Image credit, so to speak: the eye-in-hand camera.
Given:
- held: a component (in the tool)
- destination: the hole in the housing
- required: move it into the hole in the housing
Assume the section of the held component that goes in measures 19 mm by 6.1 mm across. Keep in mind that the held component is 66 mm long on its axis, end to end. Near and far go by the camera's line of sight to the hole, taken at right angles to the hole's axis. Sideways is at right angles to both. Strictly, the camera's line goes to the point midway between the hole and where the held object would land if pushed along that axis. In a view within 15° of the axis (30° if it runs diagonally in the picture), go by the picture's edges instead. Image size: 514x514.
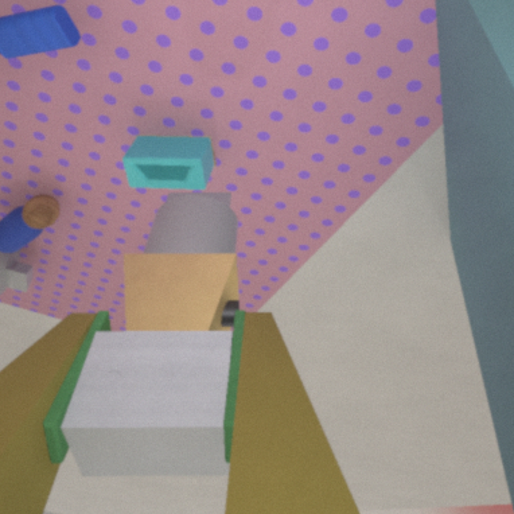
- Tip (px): (201, 199)
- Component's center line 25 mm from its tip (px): (187, 265)
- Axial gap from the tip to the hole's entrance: 11.9 mm
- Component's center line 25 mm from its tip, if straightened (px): (176, 265)
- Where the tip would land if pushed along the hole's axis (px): (210, 175)
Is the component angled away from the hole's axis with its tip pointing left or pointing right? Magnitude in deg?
6° left
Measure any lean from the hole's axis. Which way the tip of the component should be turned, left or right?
It should be turned to the right.
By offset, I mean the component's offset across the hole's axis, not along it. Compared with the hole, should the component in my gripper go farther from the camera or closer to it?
It should go farther from the camera.
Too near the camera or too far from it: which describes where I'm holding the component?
Too near the camera.
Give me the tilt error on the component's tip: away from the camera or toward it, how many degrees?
Away from the camera, 3°
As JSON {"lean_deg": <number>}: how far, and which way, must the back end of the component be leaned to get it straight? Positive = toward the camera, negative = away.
{"lean_deg": -3}
